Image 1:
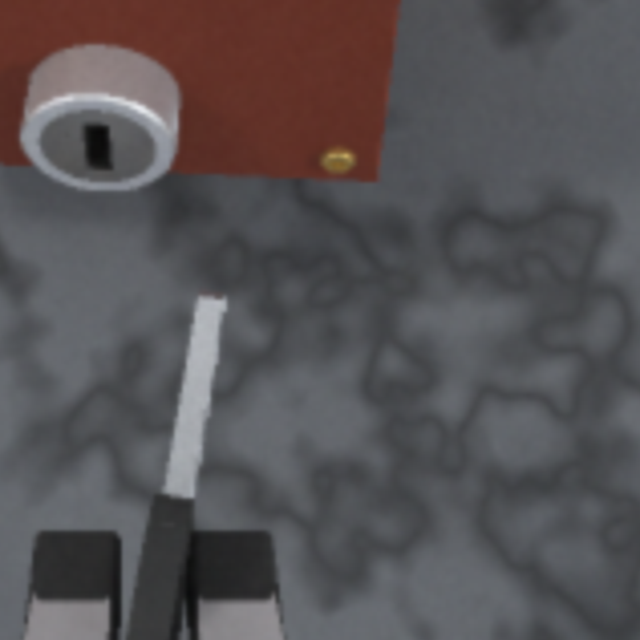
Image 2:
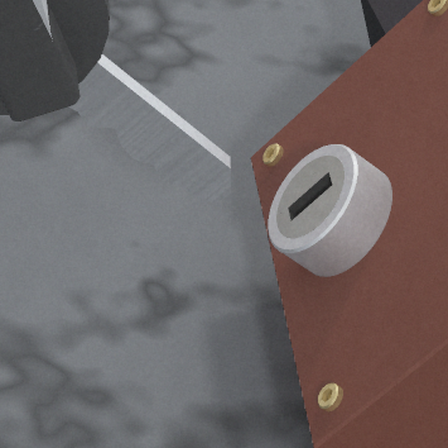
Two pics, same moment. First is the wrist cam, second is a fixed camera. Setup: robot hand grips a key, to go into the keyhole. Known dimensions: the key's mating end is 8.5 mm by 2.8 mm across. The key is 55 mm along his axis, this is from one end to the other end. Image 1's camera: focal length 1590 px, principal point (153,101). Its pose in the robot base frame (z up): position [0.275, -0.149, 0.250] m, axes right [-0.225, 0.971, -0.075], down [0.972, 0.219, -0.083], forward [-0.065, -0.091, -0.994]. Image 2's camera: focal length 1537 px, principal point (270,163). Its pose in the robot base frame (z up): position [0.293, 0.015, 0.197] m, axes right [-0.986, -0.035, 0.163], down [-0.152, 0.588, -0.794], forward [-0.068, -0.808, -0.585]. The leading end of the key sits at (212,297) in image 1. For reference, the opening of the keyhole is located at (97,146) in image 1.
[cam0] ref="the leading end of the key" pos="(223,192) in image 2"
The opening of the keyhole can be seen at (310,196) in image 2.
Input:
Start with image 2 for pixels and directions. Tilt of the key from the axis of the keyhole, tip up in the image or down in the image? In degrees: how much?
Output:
down, 4°
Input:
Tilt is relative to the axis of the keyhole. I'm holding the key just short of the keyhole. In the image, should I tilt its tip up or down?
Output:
Up
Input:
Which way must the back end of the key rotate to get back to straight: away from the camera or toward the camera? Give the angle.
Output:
Toward the camera, 3°
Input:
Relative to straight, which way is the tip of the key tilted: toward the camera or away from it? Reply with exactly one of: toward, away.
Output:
toward
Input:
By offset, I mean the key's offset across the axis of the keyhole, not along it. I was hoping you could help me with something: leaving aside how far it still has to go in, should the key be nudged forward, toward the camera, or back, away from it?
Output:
back
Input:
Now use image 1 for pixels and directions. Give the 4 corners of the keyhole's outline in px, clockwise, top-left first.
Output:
(82,123), (109,124), (113,169), (87,168)
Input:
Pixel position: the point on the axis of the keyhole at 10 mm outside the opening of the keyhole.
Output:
(88,213)
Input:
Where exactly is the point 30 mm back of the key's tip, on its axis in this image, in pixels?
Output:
(171,541)
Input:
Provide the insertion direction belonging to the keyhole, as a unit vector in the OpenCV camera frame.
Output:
[0.08, -0.77, 0.64]
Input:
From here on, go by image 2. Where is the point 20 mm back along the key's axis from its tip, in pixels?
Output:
(117,109)
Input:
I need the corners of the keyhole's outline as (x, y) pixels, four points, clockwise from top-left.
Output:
(288,208), (329,171), (332,185), (291,221)
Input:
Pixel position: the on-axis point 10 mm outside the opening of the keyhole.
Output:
(263,164)
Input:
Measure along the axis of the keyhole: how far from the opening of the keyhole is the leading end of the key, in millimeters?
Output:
20.9 mm
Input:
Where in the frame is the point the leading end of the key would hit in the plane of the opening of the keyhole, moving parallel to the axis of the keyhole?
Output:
(327,262)
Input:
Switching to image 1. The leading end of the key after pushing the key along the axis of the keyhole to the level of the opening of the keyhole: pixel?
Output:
(223,152)
